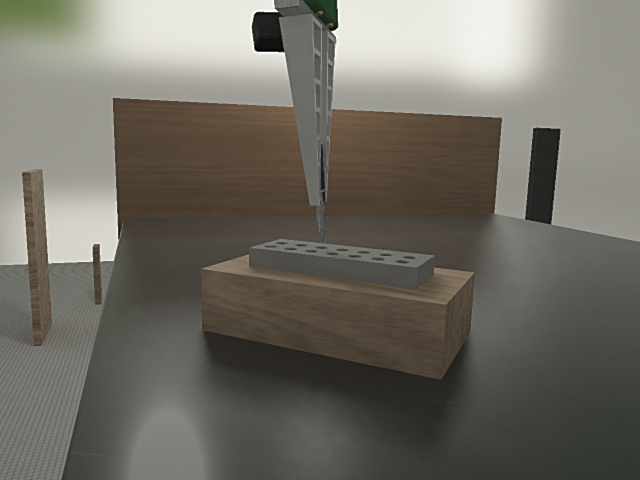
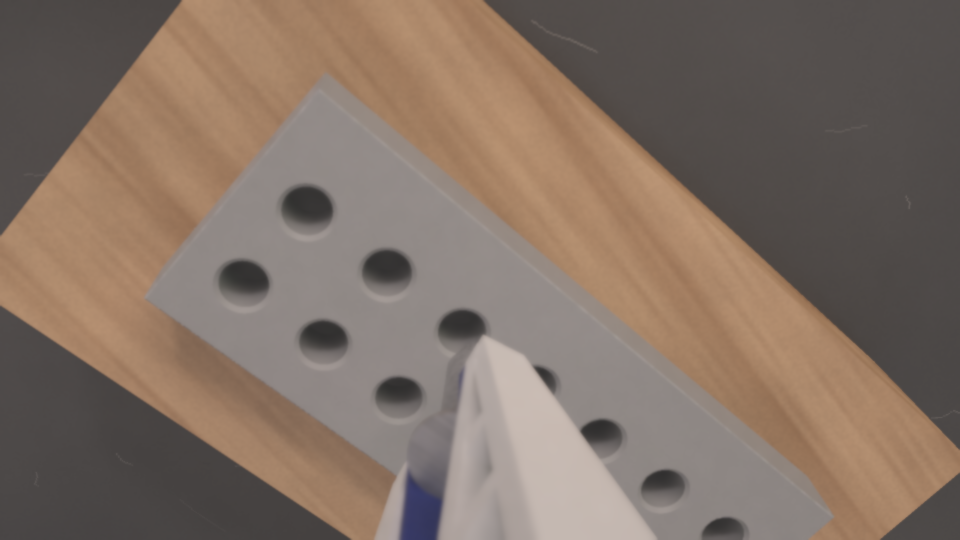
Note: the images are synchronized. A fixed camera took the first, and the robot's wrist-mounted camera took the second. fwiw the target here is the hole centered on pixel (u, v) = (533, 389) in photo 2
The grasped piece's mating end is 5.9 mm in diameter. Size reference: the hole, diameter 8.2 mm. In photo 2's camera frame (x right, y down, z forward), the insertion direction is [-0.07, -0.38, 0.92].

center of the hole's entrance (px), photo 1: (342, 249)
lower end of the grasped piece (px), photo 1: (322, 241)
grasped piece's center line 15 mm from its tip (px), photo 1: (320, 220)
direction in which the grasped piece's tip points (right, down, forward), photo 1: [0.09, 0.99, 0.13]
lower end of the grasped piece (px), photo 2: (468, 347)
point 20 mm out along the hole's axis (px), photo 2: (549, 452)
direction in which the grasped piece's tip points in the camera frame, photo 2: [0.03, -0.32, 0.95]
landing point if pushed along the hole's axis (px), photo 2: (466, 334)
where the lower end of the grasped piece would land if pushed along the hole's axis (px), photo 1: (322, 247)

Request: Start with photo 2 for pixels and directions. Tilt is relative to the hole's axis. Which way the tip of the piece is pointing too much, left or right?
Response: It points too much to the right.

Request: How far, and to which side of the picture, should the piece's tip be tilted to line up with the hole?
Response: 4.9° to the left

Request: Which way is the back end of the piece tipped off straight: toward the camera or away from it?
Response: The back end is tipped toward the camera.

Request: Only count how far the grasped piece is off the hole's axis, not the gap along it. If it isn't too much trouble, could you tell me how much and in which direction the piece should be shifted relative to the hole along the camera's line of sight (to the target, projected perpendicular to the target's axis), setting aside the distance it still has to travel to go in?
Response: 12.7 mm away from the camera

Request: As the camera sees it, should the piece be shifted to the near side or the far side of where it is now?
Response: the far side

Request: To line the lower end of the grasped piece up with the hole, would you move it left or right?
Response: right

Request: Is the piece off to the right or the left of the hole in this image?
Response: The left

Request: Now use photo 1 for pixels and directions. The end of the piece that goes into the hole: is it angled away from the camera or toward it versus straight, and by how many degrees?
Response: Toward the camera, 1.7°
